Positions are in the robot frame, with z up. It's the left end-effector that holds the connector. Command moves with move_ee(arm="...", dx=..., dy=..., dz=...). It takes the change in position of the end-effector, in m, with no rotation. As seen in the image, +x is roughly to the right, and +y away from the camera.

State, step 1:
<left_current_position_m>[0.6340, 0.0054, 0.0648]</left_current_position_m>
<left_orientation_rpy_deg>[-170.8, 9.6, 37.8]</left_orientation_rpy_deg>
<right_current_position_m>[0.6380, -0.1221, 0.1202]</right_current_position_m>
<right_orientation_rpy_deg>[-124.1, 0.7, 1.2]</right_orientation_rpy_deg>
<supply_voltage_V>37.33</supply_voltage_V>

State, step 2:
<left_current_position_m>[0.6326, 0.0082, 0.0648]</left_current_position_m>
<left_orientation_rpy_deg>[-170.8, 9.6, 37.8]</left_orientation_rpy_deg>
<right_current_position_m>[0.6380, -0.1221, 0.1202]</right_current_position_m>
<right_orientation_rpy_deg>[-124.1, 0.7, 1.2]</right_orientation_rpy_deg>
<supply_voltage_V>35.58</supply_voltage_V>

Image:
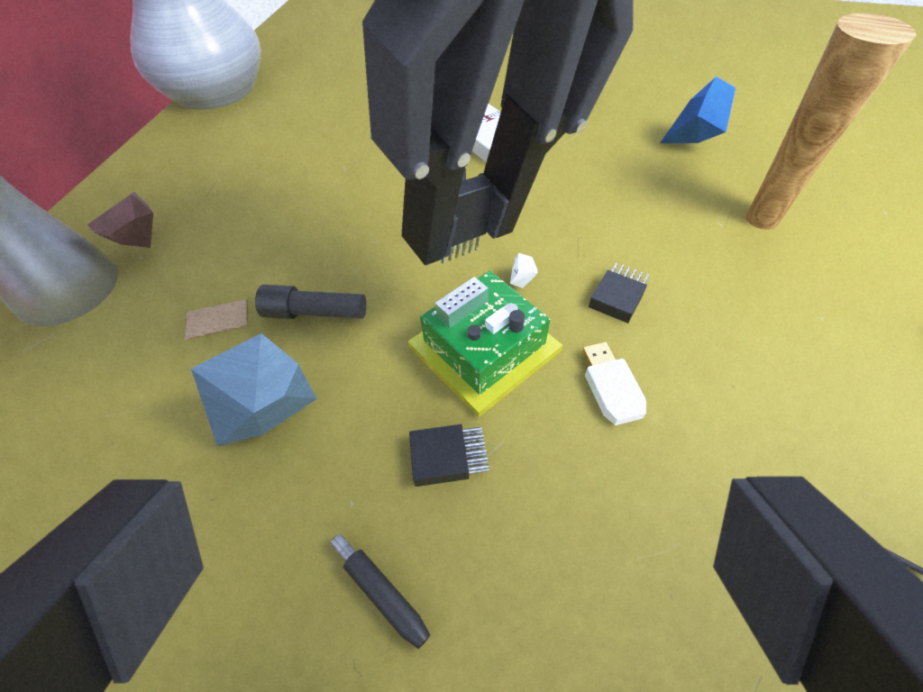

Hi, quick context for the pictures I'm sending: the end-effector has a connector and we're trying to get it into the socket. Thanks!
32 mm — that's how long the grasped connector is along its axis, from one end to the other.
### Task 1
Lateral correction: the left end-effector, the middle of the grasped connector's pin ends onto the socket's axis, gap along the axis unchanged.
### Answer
move_ee(arm="left", dx=0.0014, dy=-0.0065, dz=0.0000)
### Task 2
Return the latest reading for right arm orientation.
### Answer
[-124.1, 0.7, 1.2]
